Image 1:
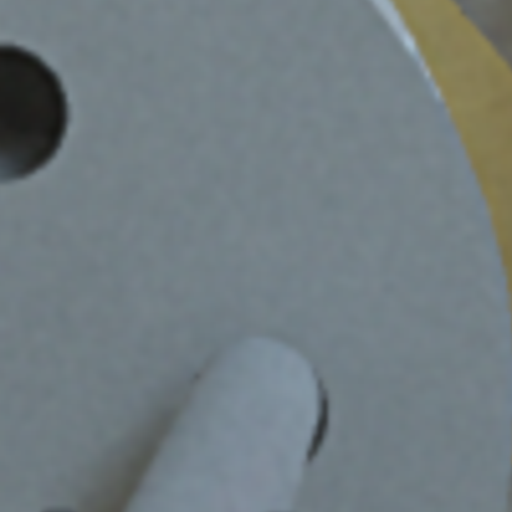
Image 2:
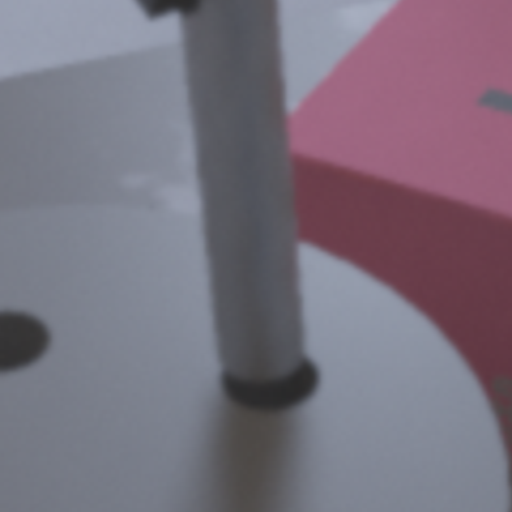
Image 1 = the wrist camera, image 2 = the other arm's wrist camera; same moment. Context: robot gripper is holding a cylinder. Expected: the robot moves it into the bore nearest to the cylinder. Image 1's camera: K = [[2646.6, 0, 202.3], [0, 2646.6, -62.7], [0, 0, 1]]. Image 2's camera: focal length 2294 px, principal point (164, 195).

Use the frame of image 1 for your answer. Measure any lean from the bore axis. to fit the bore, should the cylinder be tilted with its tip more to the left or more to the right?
left
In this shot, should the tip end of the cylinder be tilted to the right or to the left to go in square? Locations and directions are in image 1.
It should be tilted to the left.
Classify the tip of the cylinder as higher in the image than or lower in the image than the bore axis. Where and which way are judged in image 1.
Higher
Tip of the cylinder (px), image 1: (257, 400)
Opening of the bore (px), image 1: (257, 413)
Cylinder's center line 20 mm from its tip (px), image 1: (217, 495)
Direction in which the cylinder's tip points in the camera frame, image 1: [0.11, -0.04, 0.99]
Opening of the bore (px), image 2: (270, 377)
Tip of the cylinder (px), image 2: (261, 350)
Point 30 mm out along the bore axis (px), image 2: (262, 30)
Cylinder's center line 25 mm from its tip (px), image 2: (234, 71)
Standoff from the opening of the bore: 2 mm
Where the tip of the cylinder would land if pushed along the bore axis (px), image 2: (261, 370)
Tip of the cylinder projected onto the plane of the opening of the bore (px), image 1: (257, 392)
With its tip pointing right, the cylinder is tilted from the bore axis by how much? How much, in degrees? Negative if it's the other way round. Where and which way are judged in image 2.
+3
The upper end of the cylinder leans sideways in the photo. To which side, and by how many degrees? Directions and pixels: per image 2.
Left, 3°
